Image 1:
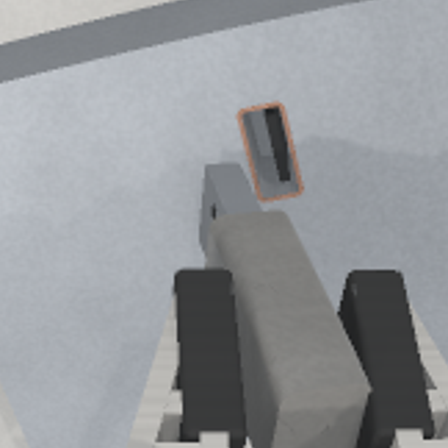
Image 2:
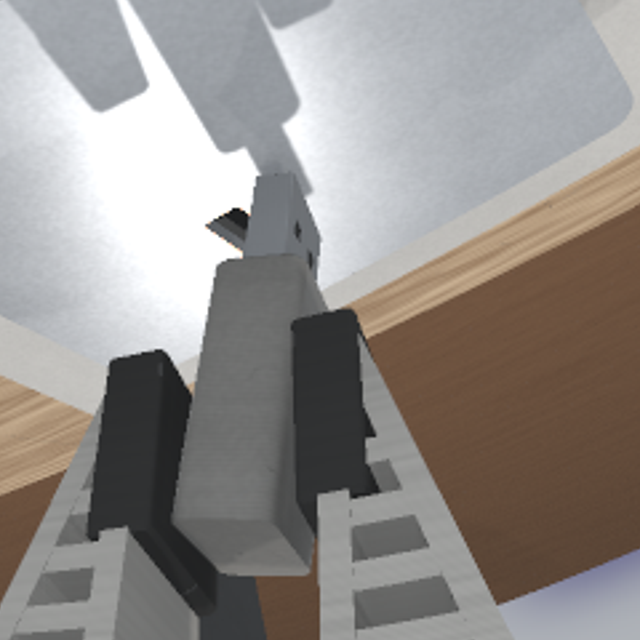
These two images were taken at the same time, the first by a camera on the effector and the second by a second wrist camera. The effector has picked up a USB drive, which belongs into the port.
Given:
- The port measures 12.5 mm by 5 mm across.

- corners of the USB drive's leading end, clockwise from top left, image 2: [254, 174], [294, 170], [322, 237], [284, 240]
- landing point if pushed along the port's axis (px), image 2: [285, 191]
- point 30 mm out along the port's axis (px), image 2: [301, 465]
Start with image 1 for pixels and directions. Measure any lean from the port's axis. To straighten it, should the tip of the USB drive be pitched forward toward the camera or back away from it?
The tip should be pitched back away from the camera.
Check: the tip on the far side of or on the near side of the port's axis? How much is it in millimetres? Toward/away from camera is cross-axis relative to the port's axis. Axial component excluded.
far side, 5.7 mm
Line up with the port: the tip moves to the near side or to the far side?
near side
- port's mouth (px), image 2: [250, 236]
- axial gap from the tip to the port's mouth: 2.2 mm
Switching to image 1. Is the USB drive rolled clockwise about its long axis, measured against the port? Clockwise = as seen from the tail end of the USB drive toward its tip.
yes
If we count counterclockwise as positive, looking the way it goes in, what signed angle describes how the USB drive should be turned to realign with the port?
18°
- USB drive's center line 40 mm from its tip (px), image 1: [316, 434]
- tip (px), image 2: [289, 206]
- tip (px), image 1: [218, 201]
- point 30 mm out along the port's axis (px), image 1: [277, 286]
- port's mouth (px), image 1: [270, 153]
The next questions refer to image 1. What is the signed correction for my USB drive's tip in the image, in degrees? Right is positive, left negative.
16°
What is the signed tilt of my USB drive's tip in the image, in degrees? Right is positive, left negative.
-16°
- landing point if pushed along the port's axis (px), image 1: [218, 192]
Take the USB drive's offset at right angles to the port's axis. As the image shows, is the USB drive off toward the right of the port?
No
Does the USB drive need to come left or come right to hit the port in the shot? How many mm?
Right, 6.8 mm
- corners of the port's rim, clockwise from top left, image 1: [240, 113], [279, 105], [299, 191], [262, 199]
